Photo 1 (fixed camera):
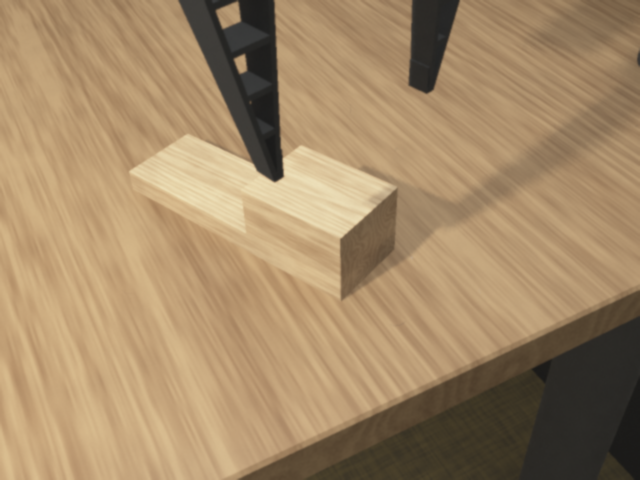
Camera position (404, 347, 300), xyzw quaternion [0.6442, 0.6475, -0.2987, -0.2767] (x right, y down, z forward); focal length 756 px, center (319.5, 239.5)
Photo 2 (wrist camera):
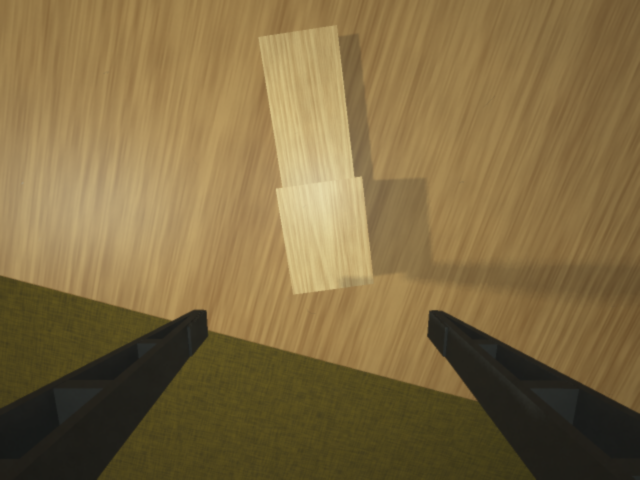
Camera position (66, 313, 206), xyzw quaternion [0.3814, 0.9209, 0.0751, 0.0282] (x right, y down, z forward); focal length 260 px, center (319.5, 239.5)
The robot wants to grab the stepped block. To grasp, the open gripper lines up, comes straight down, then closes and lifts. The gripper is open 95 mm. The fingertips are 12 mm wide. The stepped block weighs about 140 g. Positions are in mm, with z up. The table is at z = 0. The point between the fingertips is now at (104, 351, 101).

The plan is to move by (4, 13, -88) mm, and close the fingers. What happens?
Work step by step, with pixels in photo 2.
Open fingertips: (265, 283) and (388, 283)
Their height above the table: 13 mm
Way in: clear.
The fingers overlap it by 33 mm from their tips.
They meet a corner or a slope.
That's too steep for friction to hold.
Answer: It slips out as the fingers close.

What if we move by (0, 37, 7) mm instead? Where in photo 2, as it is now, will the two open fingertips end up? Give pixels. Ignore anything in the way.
(267, 388) and (491, 388)

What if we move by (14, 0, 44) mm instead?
(104, 435) and (455, 435)

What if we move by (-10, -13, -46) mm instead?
(234, 259) and (393, 260)

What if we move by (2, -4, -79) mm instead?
(247, 270) and (377, 270)

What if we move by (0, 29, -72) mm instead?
(280, 301) and (412, 302)

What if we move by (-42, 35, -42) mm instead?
(330, 281) and (490, 281)

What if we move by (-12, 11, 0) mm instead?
(244, 321) and (464, 321)

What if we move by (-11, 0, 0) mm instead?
(224, 305) and (447, 306)
